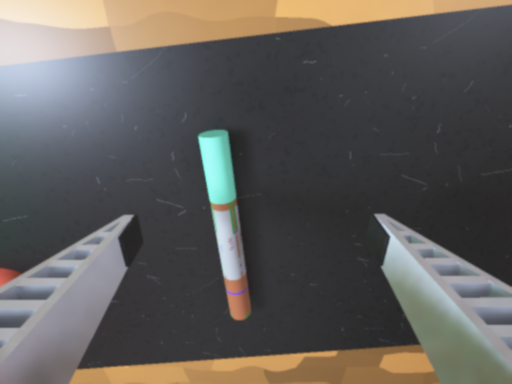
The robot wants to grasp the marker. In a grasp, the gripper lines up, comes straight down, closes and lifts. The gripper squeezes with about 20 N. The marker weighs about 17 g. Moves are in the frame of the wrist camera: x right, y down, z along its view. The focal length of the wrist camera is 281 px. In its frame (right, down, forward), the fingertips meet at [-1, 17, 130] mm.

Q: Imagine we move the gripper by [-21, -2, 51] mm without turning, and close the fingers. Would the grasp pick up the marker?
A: Yes.

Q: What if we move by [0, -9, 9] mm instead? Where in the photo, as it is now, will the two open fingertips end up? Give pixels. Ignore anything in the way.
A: [148, 207] and [360, 207]

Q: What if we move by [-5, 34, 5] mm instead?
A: [134, 298] and [352, 297]
